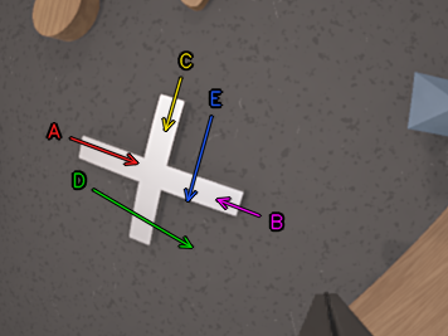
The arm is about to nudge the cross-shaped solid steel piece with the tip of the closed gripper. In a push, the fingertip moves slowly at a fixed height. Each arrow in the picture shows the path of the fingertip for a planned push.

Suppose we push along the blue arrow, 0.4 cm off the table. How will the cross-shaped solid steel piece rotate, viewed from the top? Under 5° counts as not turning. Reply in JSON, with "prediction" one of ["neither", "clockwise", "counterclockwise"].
{"prediction": "clockwise"}
